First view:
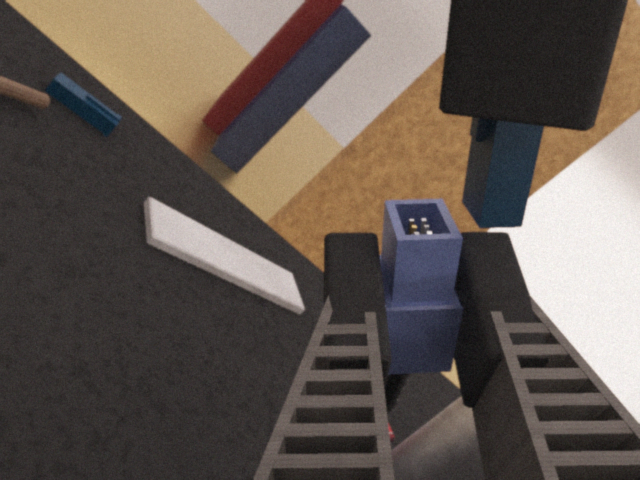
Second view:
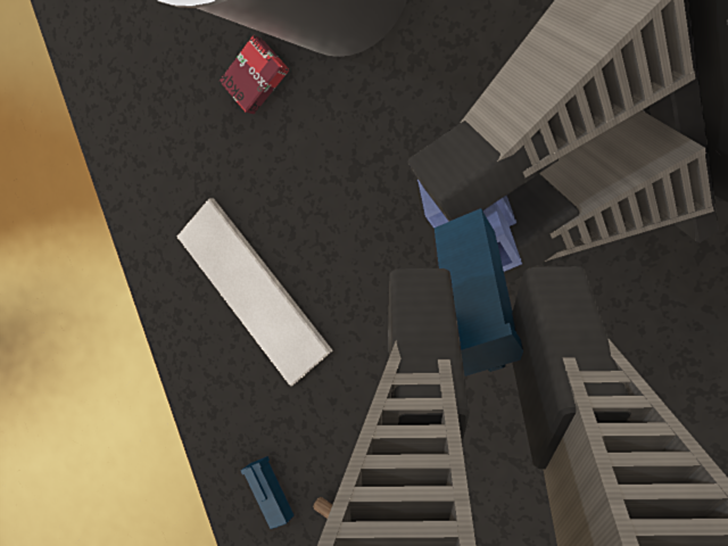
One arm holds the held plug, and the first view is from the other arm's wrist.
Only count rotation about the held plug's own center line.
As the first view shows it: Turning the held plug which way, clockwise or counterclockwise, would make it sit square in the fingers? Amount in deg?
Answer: Clockwise, 30°
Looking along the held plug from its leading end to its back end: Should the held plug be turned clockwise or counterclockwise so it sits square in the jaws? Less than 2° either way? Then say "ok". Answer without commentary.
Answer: Counterclockwise
